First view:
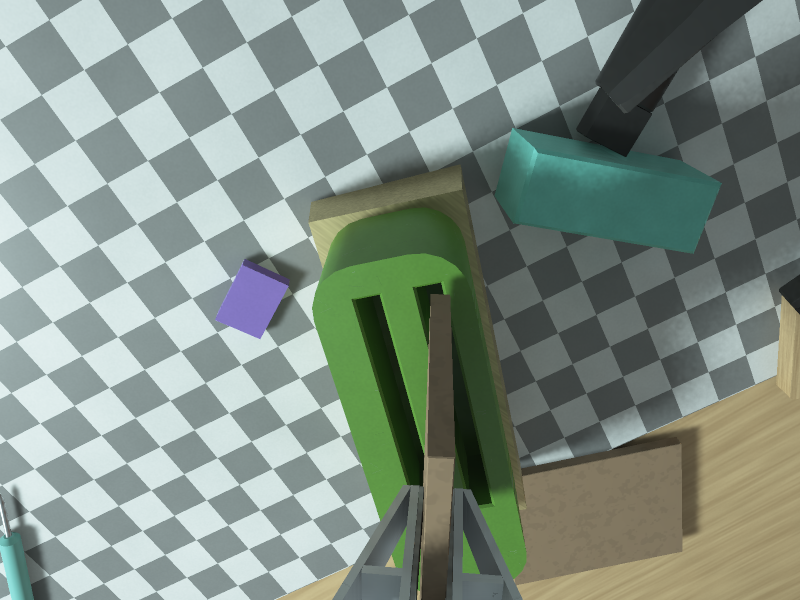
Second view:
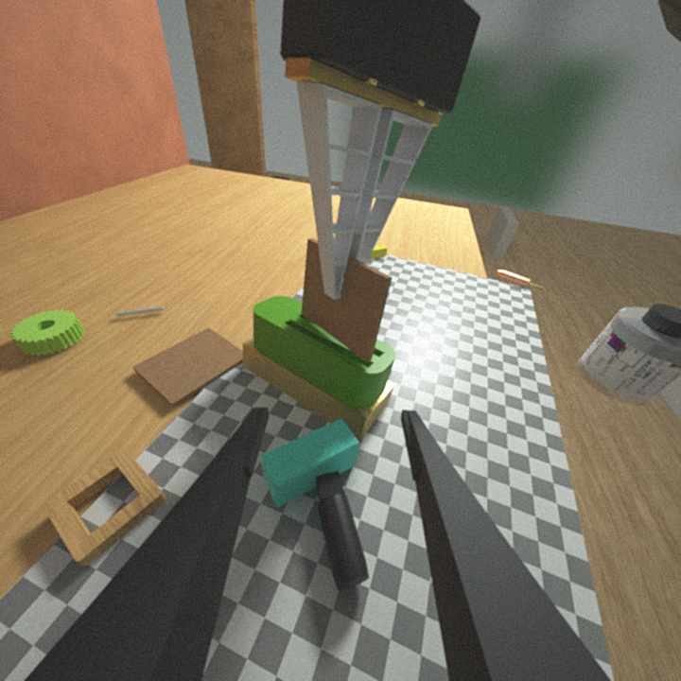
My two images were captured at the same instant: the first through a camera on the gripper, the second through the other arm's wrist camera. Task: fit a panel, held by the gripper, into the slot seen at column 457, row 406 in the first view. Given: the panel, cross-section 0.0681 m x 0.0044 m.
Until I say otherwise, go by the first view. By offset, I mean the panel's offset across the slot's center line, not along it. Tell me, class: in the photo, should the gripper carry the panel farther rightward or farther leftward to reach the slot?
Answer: It should carry it farther rightward.
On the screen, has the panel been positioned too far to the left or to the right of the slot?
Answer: It has been positioned too far to the left.
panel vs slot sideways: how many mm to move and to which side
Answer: 5.8 mm, right
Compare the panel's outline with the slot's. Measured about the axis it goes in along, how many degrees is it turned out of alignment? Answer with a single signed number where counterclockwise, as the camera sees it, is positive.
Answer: -14 degrees
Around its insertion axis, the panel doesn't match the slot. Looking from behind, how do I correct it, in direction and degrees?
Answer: Counter-clockwise by 14°
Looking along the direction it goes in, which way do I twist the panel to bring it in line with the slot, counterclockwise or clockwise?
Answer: Twist it 14° counterclockwise.
